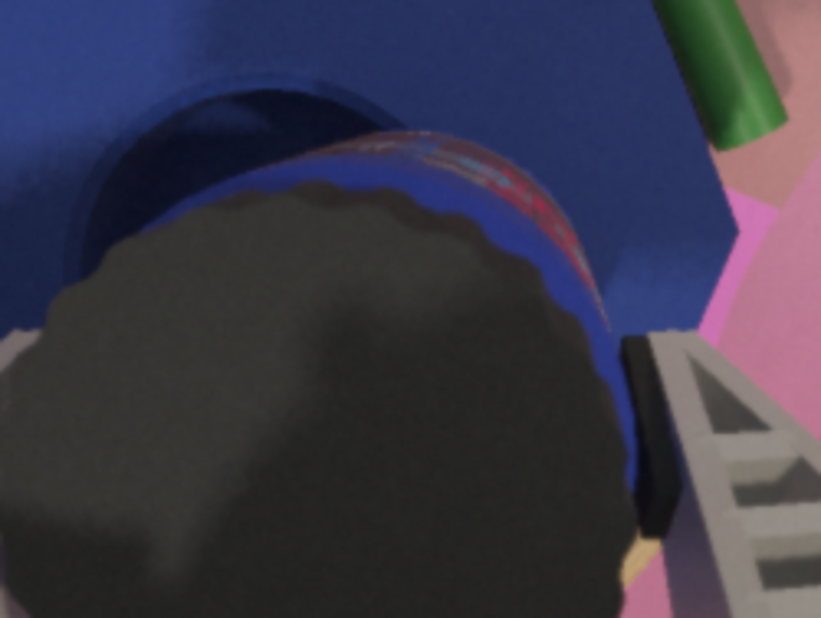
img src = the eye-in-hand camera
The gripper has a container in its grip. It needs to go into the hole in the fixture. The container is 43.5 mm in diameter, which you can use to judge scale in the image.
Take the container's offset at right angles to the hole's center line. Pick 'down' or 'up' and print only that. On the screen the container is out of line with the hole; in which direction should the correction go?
up
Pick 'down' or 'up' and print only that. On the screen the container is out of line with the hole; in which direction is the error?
down
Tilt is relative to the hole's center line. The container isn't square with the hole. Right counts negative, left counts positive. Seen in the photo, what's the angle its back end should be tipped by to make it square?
-6°
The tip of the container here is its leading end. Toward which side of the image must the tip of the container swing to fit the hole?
Left
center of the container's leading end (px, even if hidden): (414, 304)
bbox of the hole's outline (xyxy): [77, 90, 459, 468]
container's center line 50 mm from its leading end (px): (358, 412)
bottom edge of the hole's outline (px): (268, 469)
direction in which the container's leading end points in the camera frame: [0.14, -0.04, 0.99]
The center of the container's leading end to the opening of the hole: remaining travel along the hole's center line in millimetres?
Unclear from nearly end-on: probably 0 to 7 mm. A look from the side would help.
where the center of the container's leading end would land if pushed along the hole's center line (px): (413, 298)
